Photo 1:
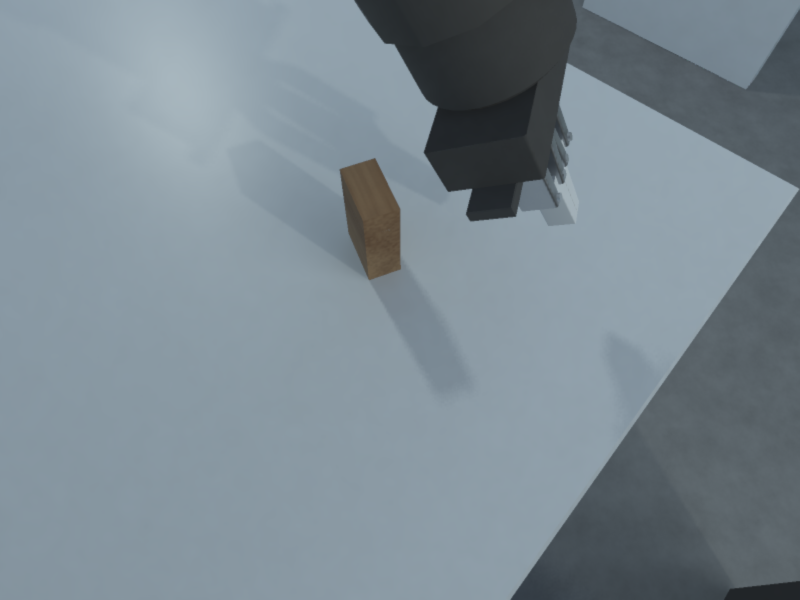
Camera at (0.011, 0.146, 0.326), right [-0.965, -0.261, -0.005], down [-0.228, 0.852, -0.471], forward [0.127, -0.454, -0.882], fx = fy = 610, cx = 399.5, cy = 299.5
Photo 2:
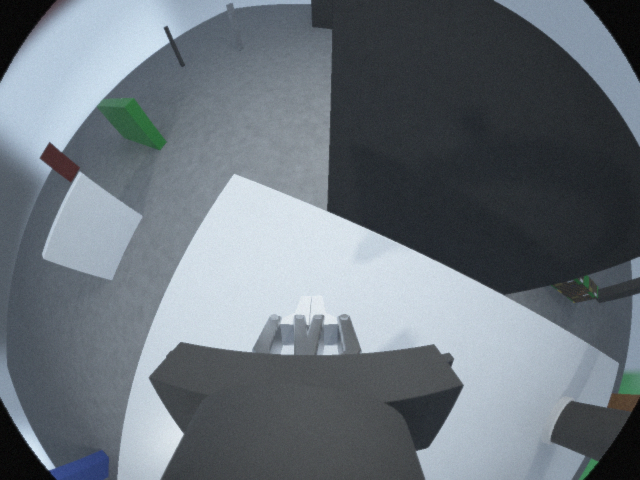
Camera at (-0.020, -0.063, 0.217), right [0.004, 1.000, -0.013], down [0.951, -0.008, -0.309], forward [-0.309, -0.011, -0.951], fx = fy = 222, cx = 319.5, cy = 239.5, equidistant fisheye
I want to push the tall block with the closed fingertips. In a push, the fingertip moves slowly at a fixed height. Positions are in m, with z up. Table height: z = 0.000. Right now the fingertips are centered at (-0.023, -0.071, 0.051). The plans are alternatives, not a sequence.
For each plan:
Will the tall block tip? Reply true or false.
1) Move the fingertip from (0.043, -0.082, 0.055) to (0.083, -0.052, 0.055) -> true
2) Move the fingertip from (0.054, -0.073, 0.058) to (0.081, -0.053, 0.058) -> true
